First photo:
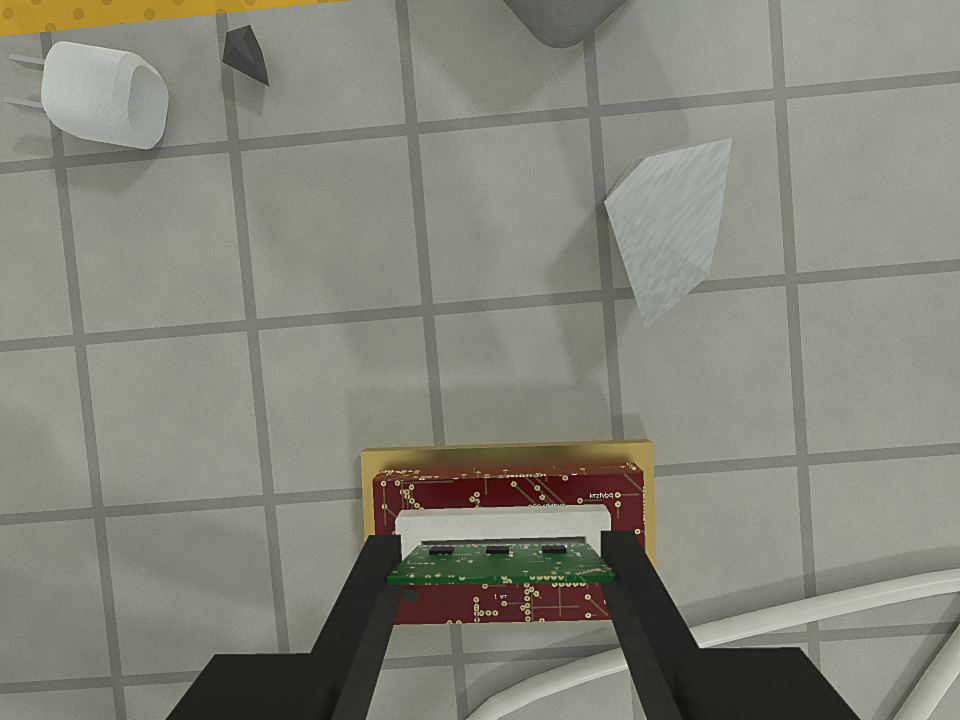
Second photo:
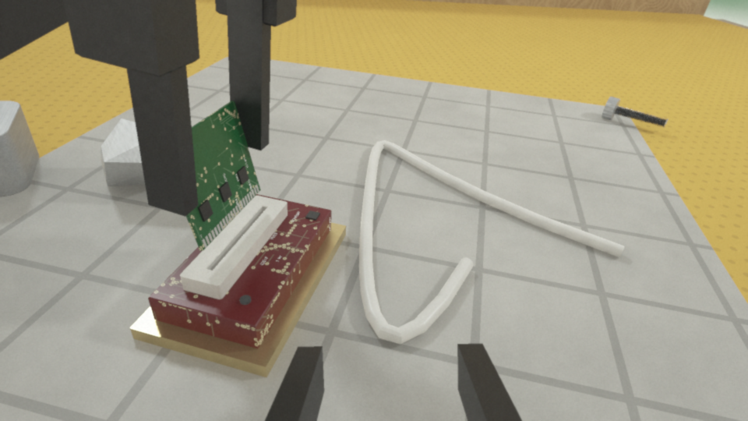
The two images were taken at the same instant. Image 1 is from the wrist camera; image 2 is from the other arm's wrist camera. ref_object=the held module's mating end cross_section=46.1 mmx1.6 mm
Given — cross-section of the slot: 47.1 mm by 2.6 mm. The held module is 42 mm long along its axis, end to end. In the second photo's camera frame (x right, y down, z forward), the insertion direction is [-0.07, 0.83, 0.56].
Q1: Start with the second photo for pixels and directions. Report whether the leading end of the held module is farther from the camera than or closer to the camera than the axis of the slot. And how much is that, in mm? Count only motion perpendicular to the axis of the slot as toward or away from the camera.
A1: 1.0 mm farther
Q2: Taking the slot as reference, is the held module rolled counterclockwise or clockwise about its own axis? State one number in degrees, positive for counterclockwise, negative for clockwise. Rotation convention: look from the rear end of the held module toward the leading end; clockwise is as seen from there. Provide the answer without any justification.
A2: -0.7
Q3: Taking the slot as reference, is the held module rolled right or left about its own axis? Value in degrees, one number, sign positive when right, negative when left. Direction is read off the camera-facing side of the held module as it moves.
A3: -0.7
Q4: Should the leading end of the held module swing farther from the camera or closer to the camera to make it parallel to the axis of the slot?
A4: farther
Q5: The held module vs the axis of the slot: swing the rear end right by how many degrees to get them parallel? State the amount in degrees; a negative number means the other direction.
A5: 10.1
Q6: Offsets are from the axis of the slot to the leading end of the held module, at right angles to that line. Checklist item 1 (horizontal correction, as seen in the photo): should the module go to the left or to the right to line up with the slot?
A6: Right
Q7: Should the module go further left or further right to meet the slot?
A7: right
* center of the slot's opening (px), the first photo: (503, 543)
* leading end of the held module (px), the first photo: (502, 547)
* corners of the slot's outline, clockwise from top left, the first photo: (421, 541), (585, 536), (586, 545), (421, 550)
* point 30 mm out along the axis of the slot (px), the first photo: (504, 588)
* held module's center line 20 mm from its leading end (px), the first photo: (501, 560)
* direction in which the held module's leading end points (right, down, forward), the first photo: [0.05, 0.16, 0.99]
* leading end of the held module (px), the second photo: (233, 217)
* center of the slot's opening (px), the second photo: (239, 234)
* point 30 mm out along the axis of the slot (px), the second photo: (232, 173)
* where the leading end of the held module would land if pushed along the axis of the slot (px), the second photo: (235, 233)
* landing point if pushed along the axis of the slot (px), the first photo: (502, 536)
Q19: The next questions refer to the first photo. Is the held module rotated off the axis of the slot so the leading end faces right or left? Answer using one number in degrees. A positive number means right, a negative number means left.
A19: 0.8
